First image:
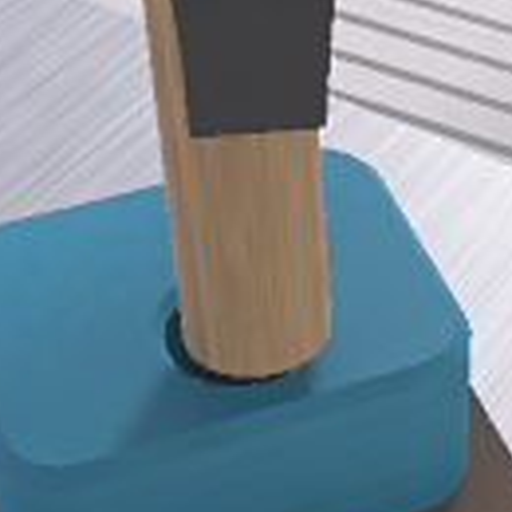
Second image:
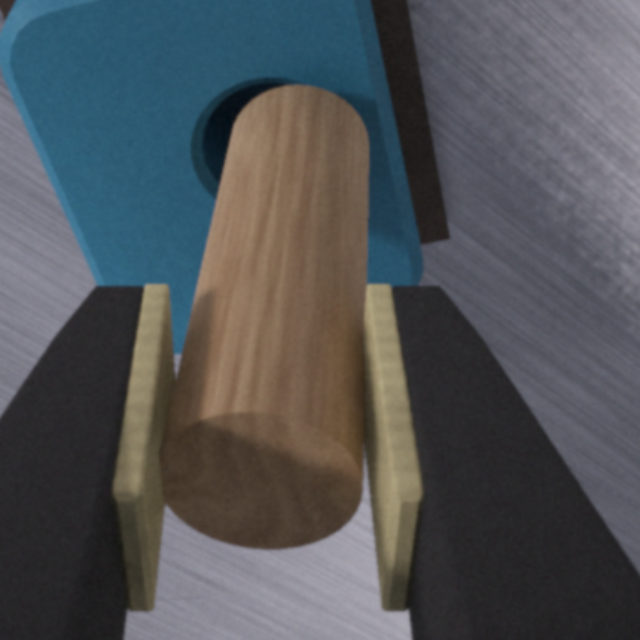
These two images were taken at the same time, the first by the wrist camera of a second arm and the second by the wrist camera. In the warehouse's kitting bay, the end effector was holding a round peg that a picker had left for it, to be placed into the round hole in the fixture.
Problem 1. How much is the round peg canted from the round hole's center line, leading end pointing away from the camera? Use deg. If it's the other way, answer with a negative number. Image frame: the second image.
-1.4
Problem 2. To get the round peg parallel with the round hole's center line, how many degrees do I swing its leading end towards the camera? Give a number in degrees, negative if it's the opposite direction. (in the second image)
-1.4
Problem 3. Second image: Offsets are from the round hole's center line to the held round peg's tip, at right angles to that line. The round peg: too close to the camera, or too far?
Too close
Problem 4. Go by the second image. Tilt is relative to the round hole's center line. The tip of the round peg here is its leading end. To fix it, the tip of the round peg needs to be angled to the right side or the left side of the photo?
It needs to be angled to the left side.
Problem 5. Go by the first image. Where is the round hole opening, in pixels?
(239, 323)
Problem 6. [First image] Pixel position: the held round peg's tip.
(257, 327)
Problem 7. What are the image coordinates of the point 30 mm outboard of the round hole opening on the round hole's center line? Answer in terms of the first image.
(228, 142)
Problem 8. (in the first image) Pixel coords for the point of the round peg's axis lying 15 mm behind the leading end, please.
(248, 232)
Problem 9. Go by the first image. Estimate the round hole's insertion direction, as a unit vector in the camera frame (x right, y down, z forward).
[-0.03, 0.78, 0.62]
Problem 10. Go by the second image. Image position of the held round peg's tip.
(299, 147)
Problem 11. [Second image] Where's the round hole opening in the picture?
(271, 151)
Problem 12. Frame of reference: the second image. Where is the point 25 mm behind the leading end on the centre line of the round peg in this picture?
(286, 259)
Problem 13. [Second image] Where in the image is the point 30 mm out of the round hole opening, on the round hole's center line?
(272, 282)
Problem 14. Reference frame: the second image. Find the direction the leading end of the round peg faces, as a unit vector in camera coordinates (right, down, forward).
[0.09, -0.61, 0.79]
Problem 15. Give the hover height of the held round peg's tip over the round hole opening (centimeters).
0.26
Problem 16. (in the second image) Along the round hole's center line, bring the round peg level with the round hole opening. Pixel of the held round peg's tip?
(299, 137)
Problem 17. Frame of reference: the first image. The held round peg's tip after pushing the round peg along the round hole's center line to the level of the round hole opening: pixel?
(258, 342)
